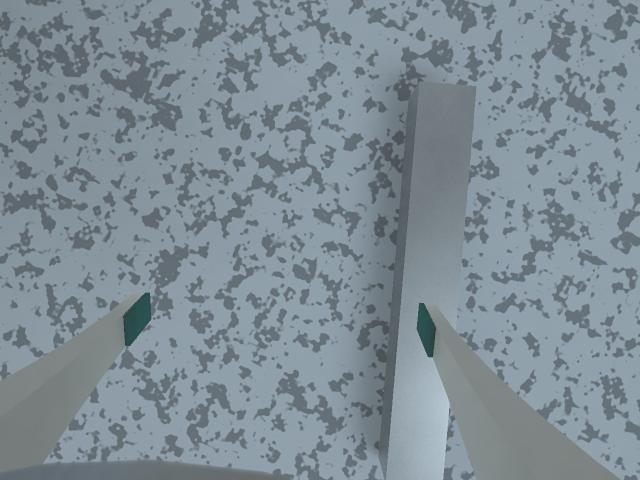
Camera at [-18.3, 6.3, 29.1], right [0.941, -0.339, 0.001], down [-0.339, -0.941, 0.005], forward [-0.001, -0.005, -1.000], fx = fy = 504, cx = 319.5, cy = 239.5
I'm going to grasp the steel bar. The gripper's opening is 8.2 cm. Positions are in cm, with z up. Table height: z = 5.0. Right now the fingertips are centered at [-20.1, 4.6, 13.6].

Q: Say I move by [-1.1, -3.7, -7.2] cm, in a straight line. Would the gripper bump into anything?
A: Yes.
